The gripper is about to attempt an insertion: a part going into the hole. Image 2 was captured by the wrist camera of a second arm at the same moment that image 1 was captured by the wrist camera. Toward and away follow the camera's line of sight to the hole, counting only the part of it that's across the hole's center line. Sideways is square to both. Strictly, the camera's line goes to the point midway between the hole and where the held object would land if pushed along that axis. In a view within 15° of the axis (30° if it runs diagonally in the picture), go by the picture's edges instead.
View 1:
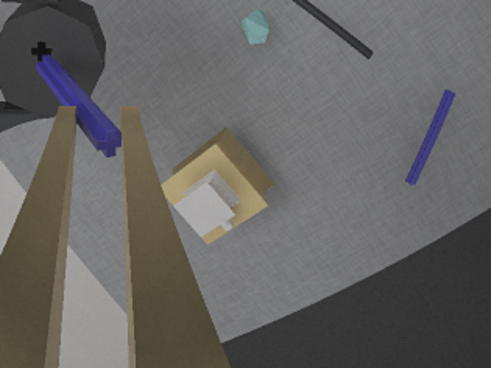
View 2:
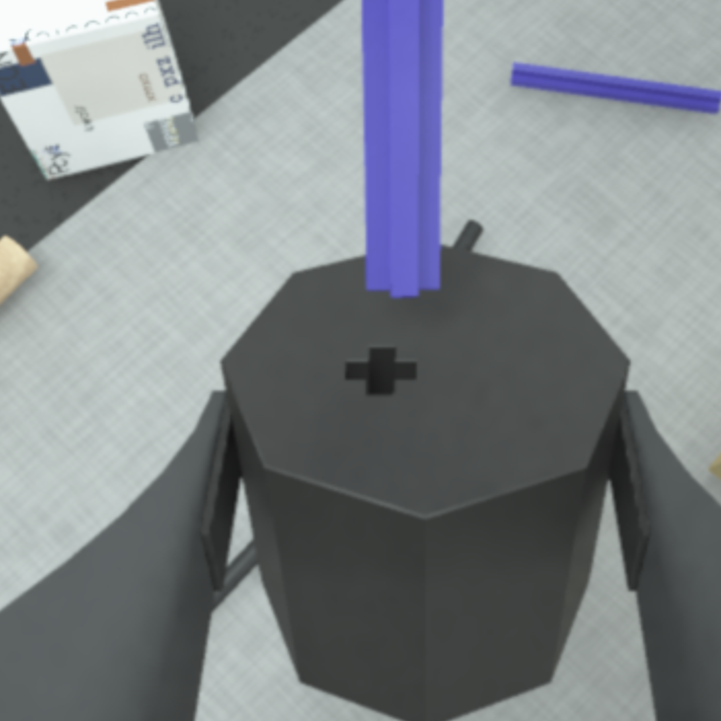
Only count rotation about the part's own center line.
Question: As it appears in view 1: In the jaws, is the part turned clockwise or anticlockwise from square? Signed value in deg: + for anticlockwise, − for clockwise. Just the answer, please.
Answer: 0.9
